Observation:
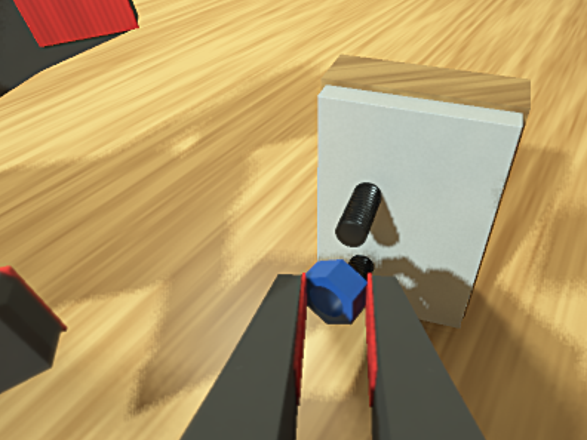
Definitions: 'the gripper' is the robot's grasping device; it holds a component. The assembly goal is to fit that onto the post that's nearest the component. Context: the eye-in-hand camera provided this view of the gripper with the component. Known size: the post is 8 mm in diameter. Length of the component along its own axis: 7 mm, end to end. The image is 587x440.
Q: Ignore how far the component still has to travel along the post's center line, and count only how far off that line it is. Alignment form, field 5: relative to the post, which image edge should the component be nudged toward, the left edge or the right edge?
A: Left edge

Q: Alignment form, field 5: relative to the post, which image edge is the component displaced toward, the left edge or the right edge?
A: Right edge

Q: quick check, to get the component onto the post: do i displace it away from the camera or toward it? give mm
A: toward the camera, 2.9 mm

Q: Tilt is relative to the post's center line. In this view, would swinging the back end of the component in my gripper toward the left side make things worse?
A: Yes

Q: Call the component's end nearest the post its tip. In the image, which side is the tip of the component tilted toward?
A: Right

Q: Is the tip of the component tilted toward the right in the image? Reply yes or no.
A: yes

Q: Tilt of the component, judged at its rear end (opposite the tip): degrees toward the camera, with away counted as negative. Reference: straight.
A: -5°

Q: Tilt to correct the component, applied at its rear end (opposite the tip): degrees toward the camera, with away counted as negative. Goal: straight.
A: 5°

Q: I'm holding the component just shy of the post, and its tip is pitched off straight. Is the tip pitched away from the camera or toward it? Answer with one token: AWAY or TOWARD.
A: TOWARD
